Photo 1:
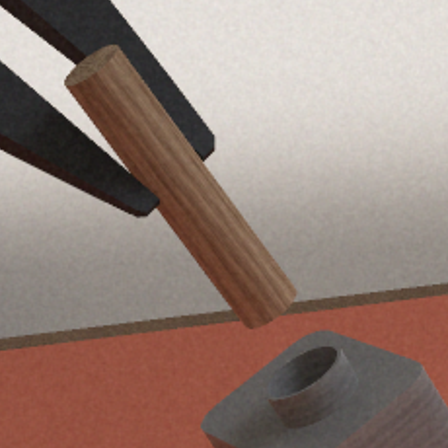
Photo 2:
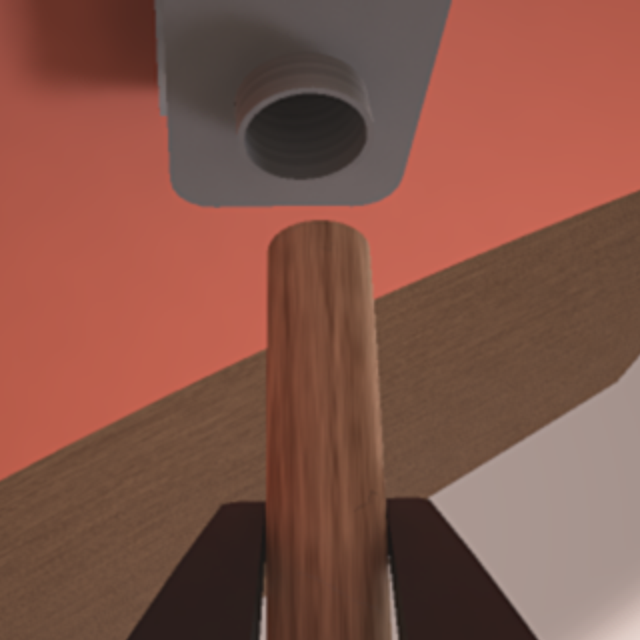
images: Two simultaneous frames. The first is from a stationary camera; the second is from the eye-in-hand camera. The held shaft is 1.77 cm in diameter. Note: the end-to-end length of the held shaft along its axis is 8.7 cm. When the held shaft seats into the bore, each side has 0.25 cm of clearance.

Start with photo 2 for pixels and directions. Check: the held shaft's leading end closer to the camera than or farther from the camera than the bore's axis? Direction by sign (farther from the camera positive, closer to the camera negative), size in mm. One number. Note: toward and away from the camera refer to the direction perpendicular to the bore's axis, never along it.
5.3
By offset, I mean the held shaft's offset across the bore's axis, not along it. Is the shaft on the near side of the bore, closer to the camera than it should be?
No
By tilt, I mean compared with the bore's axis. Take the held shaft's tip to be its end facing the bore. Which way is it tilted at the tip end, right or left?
right
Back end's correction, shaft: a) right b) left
a
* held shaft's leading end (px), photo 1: (270, 307)
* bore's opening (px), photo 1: (302, 371)
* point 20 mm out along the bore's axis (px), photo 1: (266, 315)
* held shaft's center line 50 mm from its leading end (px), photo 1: (168, 170)
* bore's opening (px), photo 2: (305, 138)
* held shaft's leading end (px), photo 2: (318, 252)
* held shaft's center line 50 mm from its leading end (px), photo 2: (326, 525)
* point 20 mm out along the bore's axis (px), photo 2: (316, 218)
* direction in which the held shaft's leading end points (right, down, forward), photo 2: [-0.02, -0.94, 0.34]
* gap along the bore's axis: 23.4 mm
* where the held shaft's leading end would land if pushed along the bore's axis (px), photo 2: (306, 158)
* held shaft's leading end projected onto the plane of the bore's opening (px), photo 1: (311, 373)
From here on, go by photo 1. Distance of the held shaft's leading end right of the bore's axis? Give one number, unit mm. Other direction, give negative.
2.1
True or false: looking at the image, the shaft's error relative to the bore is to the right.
True
